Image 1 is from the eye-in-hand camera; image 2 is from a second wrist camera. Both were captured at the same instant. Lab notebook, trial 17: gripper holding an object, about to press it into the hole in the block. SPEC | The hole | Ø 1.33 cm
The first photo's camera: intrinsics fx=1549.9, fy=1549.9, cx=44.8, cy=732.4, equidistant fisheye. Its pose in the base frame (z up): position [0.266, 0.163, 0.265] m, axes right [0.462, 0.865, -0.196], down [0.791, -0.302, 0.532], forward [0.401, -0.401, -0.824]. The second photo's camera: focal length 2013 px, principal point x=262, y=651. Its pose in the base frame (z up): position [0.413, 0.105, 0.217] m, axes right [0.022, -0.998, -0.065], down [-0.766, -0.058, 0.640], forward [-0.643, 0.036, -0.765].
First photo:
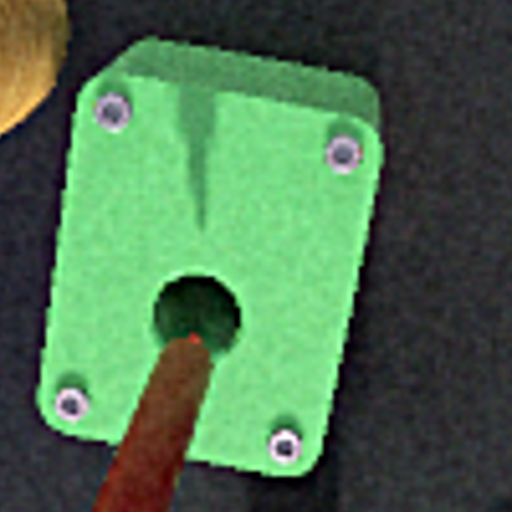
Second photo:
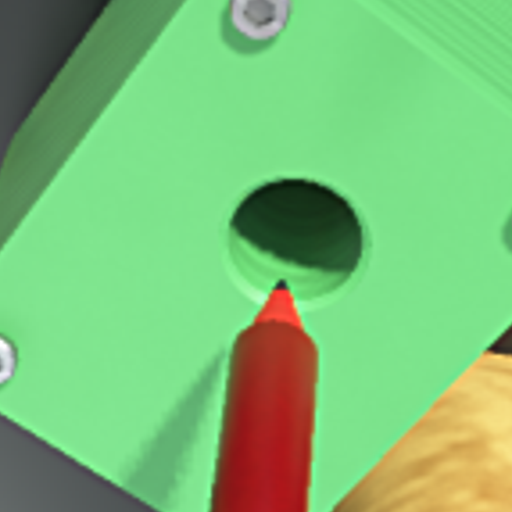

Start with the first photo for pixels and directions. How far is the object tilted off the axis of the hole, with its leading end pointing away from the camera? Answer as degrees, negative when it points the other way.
0
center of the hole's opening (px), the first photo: x=196, y=317
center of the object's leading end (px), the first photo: x=196, y=336
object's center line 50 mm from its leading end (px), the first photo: x=146, y=468
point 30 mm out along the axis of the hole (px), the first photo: x=171, y=383
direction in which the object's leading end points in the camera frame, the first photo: [0.20, -0.53, 0.82]
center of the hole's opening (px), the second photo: x=294, y=245
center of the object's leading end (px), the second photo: x=282, y=282
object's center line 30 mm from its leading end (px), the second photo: x=263, y=465
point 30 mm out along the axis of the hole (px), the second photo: x=276, y=415
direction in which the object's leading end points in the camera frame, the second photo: [0.06, -0.64, 0.77]
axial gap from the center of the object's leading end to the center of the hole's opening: 8.4 mm
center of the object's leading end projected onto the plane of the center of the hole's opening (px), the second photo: x=287, y=239
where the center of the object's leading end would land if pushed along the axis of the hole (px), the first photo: x=202, y=319
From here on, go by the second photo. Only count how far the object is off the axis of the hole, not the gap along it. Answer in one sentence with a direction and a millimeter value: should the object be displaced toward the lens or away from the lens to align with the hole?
It should be displaced 0.6 mm away from the lens.
